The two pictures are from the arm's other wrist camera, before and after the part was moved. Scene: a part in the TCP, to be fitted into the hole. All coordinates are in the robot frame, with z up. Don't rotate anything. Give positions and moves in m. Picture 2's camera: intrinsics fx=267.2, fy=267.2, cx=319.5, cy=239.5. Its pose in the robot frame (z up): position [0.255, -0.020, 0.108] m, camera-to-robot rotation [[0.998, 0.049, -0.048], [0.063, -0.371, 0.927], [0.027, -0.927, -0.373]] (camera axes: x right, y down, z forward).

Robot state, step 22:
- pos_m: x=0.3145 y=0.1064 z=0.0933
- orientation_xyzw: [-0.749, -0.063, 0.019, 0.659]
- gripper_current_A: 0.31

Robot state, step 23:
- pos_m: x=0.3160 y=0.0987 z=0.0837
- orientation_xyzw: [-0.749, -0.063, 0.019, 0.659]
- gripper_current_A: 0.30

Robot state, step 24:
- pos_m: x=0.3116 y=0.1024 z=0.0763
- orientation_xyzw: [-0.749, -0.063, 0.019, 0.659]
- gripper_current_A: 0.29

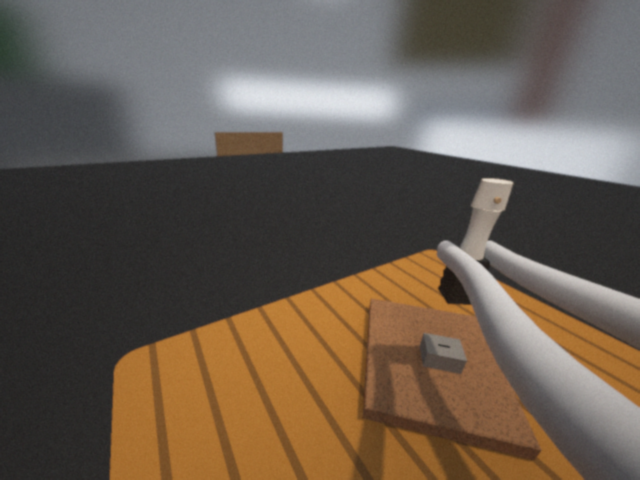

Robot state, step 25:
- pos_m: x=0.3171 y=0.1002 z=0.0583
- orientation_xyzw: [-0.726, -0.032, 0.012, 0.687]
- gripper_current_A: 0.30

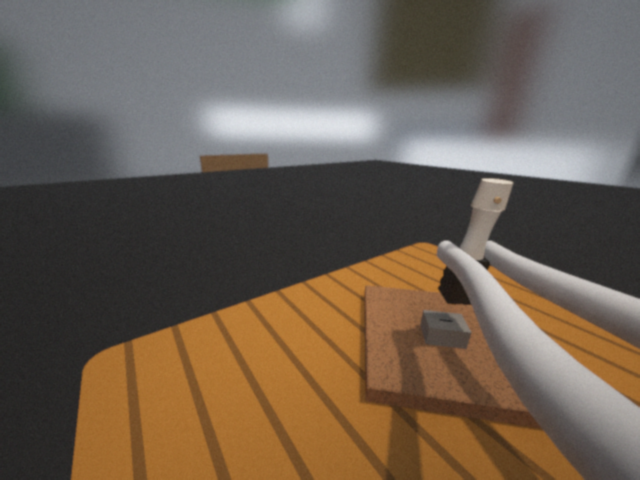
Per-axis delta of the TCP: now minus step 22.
x=0.0026 y=-0.0062 z=-0.0350

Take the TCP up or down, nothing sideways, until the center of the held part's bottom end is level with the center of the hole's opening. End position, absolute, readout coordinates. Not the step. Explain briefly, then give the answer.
Now at x=0.3171 y=0.1002 z=0.0583
Move by x=0.0000 y=0.0000 z=-0.0097
x: 0.3171 + 0.0000 = 0.3171
y: 0.1002 + 0.0000 = 0.1002
z: 0.0583 - 0.0097 = 0.0486
Answer: x=0.3171 y=0.1002 z=0.0486
